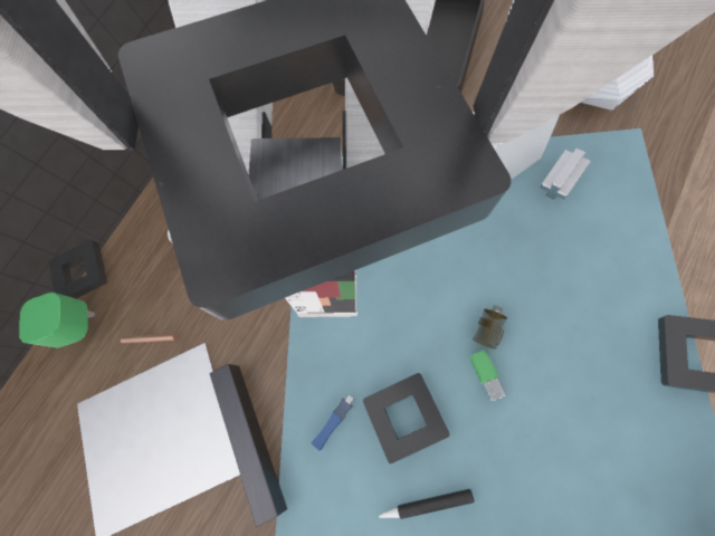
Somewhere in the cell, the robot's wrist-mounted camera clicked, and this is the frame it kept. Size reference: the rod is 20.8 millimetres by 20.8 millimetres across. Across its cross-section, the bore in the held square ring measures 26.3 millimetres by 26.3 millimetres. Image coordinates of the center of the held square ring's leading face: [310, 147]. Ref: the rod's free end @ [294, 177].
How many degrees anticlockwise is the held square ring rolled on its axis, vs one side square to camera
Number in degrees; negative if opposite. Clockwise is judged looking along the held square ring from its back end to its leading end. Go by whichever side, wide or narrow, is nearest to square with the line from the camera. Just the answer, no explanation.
10
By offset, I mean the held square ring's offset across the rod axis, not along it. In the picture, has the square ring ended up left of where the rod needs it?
No
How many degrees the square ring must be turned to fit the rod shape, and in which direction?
21° clockwise
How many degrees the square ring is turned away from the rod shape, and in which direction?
21° counterclockwise
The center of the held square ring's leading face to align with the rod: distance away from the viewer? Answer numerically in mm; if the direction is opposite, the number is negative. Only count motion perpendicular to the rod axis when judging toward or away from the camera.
1.3
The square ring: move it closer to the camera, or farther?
Farther
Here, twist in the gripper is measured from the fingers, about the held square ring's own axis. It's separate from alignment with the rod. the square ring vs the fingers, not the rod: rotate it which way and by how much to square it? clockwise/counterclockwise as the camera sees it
clockwise, 21°
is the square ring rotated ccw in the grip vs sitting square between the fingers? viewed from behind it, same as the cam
yes
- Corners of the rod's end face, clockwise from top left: [251, 138], [340, 137], [340, 219], [244, 220]
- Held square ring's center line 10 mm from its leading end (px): [303, 114]
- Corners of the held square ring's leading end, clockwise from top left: [144, 87], [381, 12], [496, 215], [217, 325]
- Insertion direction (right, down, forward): [0.01, 0.30, 0.95]
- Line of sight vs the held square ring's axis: 35°
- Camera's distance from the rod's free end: 9.3 cm
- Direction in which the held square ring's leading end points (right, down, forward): [0.01, 0.30, 0.95]
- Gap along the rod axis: 11.4 mm
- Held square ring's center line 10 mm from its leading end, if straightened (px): [303, 114]
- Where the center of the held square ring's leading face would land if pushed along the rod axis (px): [316, 177]
